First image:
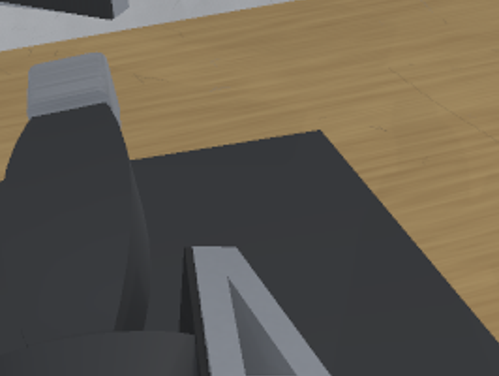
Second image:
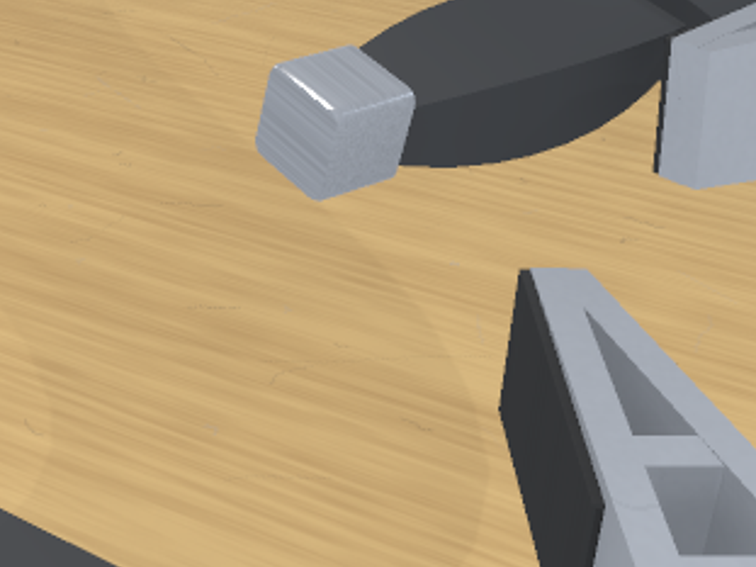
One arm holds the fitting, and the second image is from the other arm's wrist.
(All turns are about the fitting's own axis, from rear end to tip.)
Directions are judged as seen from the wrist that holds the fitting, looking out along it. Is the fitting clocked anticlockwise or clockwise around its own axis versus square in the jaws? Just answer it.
anticlockwise

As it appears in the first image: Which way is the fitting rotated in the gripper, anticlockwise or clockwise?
anticlockwise

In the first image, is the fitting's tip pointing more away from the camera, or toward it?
away

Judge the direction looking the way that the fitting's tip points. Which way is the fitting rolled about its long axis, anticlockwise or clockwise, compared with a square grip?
anticlockwise

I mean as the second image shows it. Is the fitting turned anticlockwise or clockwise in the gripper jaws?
clockwise
